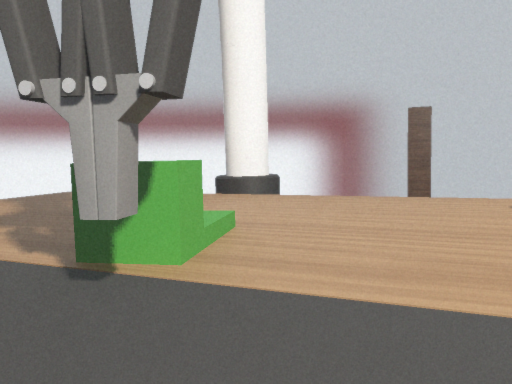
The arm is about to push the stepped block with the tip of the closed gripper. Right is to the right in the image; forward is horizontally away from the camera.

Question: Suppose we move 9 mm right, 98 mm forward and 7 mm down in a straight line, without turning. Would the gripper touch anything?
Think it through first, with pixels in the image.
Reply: Path of the gripper's tip: (110, 216) to (185, 204)
Height above the table: 29 mm to 22 mm
After 42 mm, a finger hits the stepped block at (158, 161).
Answer: Yes.
